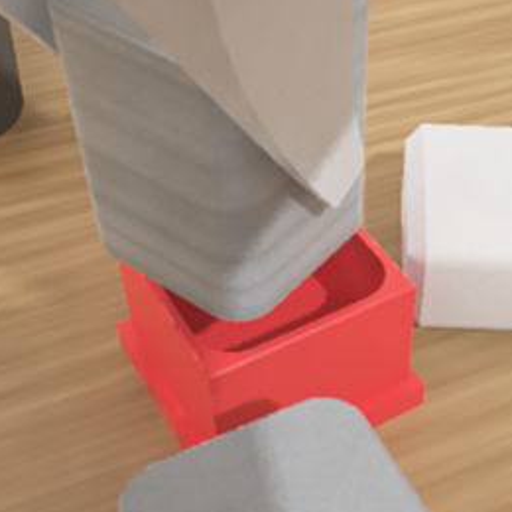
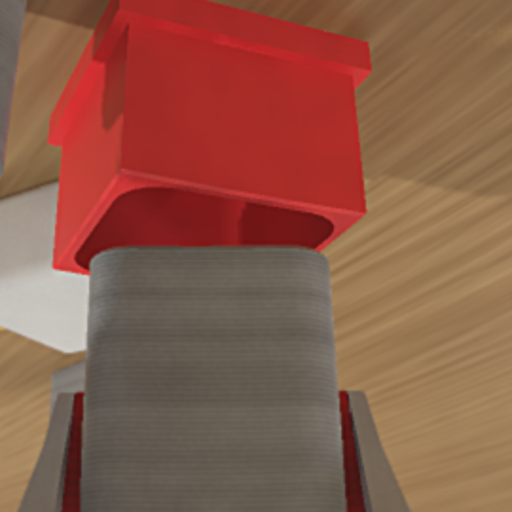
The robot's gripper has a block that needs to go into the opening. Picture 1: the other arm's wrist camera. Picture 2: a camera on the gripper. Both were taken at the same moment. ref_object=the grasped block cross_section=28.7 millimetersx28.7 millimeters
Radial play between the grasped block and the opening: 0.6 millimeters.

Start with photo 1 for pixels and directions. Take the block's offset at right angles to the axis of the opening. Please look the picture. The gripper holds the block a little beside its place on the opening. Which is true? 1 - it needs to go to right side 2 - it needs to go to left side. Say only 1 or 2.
1

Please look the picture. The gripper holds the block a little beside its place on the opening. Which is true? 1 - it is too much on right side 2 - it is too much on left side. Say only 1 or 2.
2

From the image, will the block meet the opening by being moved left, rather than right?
No

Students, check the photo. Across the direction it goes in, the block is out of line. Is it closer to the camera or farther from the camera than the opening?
Closer

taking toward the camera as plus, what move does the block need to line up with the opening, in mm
-1.9 mm

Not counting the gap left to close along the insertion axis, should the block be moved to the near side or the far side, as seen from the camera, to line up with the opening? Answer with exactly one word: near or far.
far

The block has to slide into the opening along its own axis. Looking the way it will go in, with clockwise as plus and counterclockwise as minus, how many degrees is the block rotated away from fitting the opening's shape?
-22°
